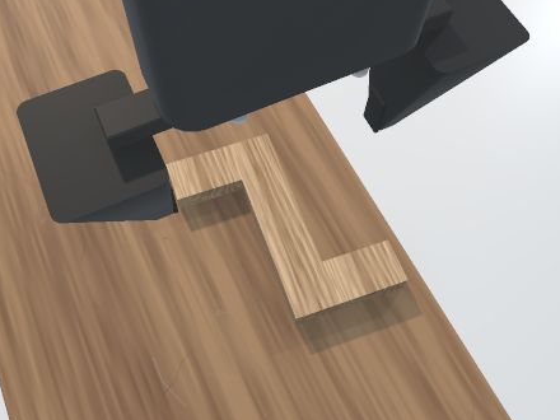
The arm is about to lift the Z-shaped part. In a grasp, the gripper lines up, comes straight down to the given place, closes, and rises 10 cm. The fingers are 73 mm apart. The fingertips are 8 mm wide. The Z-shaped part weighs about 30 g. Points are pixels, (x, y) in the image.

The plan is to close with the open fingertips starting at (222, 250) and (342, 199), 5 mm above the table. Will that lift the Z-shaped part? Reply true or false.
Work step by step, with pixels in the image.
Way in: clear.
The fingers overlap it by 7 mm from their tips.
Width at the pads: 23 mm
Once gripped, the pads press on it about 5° from head-on.
Weight: about 30 g
Center of mass: (280, 223), 1 mm horizontally from the middle of where it's gripped
The pads can hold that.
Answer: true
